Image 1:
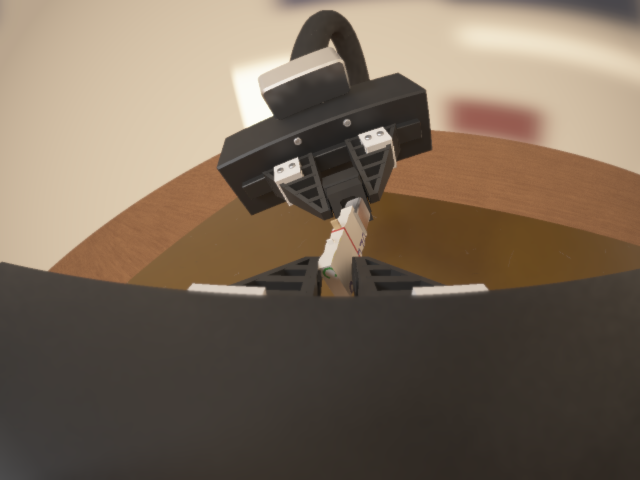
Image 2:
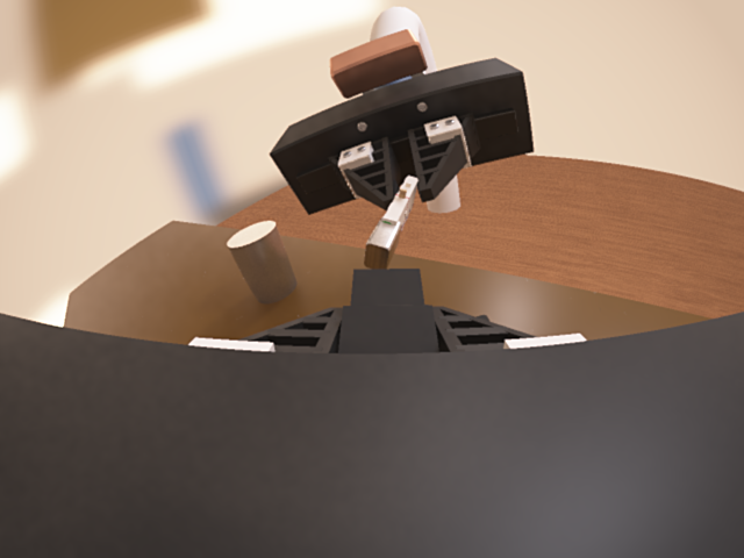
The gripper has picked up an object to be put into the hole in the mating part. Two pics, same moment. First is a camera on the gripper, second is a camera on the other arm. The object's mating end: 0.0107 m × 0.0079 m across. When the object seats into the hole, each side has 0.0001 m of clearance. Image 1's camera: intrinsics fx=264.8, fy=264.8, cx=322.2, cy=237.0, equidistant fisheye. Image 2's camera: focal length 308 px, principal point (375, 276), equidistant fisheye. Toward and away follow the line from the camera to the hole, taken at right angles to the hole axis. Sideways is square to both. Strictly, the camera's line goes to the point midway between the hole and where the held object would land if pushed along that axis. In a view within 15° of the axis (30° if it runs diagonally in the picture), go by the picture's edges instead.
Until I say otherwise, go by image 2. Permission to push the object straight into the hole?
No. Swing the object's back end 17° left, pivoting on its tip. Roll it 8° clockwise, as seen from its back end. Move the object 3 mm right and 3 mm away from the camera. Then slide it straight in.
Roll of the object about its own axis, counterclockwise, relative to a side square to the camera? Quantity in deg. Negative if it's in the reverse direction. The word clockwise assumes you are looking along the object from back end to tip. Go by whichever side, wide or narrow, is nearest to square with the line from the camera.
-14
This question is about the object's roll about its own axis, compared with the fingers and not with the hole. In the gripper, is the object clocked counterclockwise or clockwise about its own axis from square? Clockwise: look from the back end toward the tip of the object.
counterclockwise
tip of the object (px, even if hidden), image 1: (358, 209)
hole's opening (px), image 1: (351, 207)
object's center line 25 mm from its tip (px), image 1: (349, 238)
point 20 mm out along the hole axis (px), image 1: (356, 223)
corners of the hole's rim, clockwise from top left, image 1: (339, 201), (355, 195), (361, 214), (346, 220)
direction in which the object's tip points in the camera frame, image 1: [0.26, -0.53, 0.81]
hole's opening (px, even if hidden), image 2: (386, 295)
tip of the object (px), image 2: (376, 258)
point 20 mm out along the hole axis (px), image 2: (385, 251)
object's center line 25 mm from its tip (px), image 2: (396, 218)
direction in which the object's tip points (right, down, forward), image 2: [-0.31, 0.64, -0.70]
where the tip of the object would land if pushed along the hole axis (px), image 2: (375, 287)
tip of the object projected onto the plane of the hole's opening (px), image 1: (354, 200)
